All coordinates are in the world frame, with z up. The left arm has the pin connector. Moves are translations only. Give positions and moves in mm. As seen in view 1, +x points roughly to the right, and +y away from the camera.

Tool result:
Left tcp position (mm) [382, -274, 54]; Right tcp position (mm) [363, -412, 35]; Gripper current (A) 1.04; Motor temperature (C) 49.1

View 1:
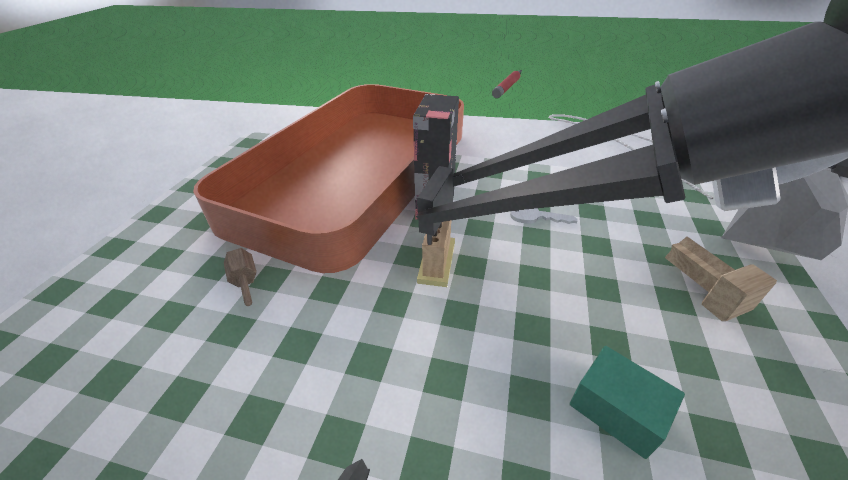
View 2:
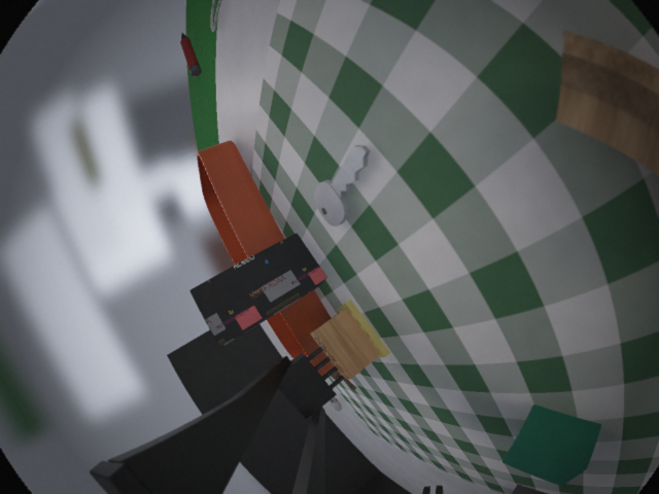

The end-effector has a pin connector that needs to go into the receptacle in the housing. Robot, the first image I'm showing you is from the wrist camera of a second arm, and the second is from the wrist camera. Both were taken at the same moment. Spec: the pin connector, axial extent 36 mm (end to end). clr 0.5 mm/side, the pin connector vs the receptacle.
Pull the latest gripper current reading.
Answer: 1.04 A
